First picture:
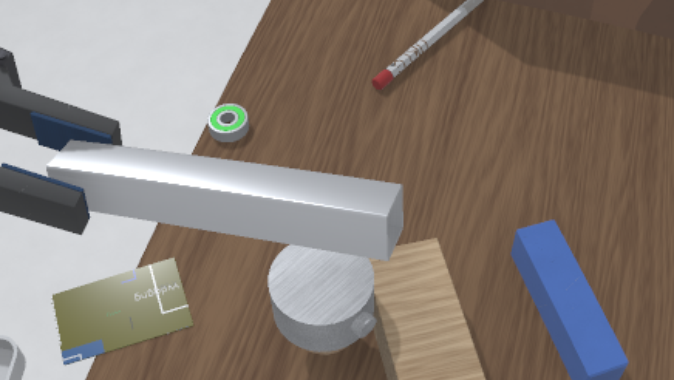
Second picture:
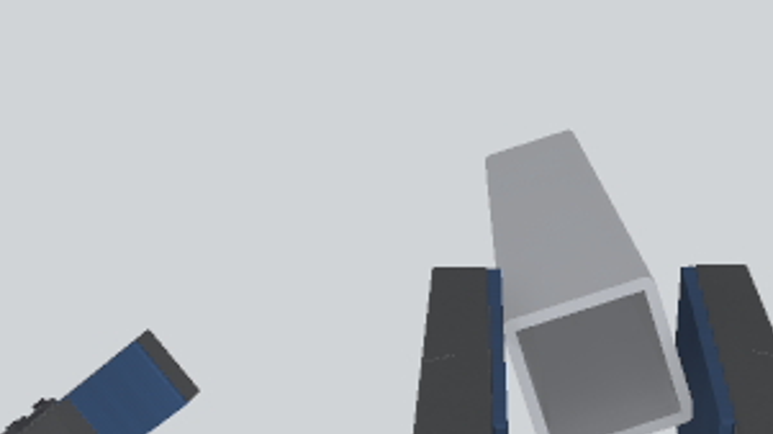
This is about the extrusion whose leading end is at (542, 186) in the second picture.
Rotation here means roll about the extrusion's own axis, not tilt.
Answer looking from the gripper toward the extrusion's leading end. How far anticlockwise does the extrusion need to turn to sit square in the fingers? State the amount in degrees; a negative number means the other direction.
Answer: -18

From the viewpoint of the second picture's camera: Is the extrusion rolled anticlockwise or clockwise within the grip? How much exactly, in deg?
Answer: 18 degrees anticlockwise
